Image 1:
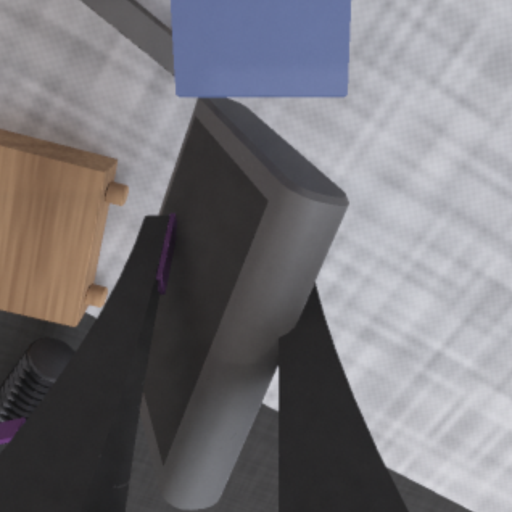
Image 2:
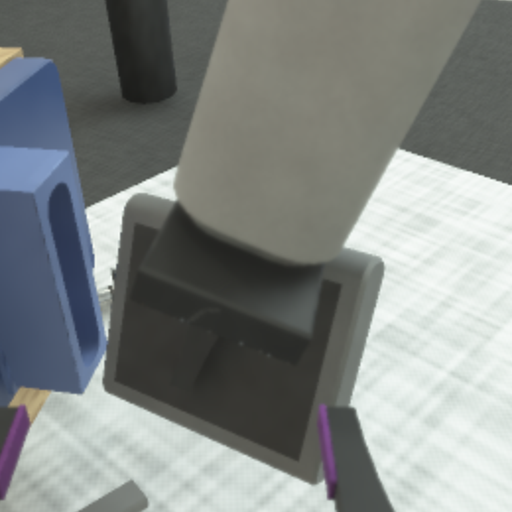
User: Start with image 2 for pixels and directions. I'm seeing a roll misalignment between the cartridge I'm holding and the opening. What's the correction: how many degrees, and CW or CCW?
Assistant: 25° CCW

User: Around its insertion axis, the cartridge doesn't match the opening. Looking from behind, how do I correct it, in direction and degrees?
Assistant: Counter-clockwise by 25°

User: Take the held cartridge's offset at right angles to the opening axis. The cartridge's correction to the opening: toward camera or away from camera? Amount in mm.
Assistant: Toward camera, 1 mm.

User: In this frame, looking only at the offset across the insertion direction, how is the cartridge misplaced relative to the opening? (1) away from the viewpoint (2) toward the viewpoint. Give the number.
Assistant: 1

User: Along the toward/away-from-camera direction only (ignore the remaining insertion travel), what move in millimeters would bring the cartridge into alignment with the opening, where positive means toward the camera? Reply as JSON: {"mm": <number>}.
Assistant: {"mm": 1}

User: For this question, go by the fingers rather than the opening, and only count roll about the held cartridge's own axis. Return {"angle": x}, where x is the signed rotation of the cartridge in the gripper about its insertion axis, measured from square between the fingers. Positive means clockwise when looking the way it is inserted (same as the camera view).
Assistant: {"angle": 25}

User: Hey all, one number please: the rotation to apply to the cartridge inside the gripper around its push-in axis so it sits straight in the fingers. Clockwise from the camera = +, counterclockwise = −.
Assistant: -25°

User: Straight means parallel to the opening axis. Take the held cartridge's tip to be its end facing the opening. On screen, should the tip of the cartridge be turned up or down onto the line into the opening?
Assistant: down

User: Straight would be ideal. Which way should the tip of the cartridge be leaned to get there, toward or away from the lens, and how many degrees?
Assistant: Toward the lens, 18°

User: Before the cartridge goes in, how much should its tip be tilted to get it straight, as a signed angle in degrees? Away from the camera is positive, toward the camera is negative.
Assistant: -18°

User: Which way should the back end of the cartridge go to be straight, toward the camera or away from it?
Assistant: Away from the camera, by 18°.

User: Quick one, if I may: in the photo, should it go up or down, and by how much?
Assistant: Up, 3 mm

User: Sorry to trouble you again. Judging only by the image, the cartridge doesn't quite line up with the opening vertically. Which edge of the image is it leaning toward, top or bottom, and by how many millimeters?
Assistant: Bottom, 3 mm
